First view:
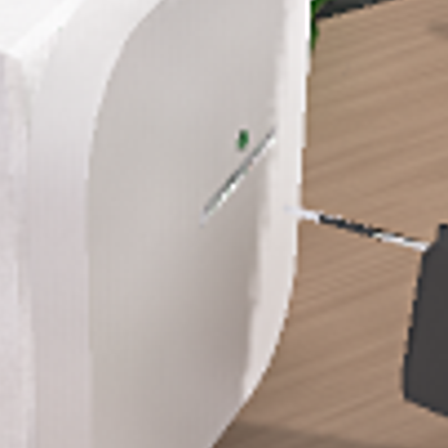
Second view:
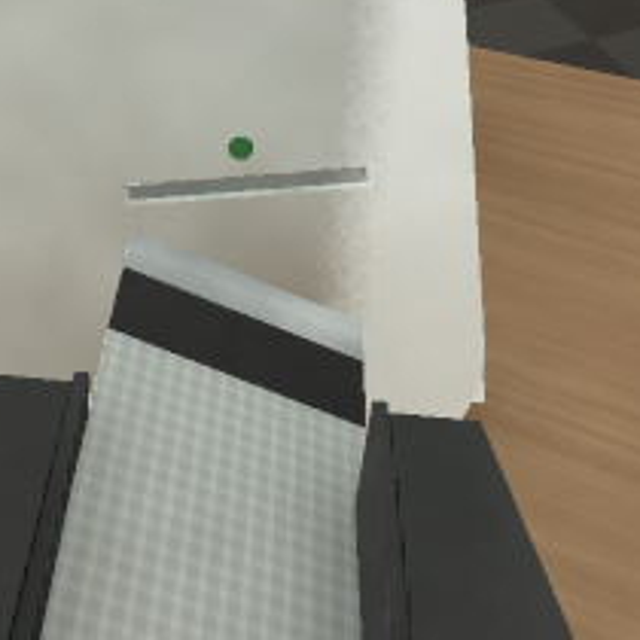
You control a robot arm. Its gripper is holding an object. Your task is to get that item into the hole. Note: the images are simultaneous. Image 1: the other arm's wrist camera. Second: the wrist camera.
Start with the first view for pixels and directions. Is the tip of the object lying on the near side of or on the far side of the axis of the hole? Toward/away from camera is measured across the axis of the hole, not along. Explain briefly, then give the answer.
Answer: The first view: tip at (311, 214), hole at (240, 173)
The second view: tip at (247, 279), hole at (246, 186)
Let g be the gap along the axis, d the offset away from the first view's camera, and s the offset downward in the first view
s ≈ 2.2 mm
In the first view it looks 8.2 mm out along the axis: 0.94 g + 0.33 d = 8.2
In the second view it looks 0.5 mm across the axis (right is positive): 0.93 d - 0.36 s = 0.5
Solving: g = 8.2 mm, d = 1.4 mm
Answer: Far side

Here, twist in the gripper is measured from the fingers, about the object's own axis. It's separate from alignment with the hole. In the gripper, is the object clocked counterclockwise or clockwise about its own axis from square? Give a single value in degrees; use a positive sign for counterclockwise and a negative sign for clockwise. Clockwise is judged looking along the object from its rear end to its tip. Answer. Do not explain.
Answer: -19

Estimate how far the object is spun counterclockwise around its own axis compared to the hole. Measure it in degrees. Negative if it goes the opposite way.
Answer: -31
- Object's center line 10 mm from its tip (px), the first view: (400, 240)
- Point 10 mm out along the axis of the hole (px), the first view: (328, 195)
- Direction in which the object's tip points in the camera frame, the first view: [-0.90, -0.33, 0.27]
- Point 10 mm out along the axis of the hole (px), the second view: (241, 267)
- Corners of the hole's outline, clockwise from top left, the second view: (126, 188), (367, 169), (368, 183), (128, 202)
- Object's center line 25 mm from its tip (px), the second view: (218, 587)
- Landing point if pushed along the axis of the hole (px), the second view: (250, 212)
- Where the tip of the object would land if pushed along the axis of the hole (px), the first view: (239, 196)

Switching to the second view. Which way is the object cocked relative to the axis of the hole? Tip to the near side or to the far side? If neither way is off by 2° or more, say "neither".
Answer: neither
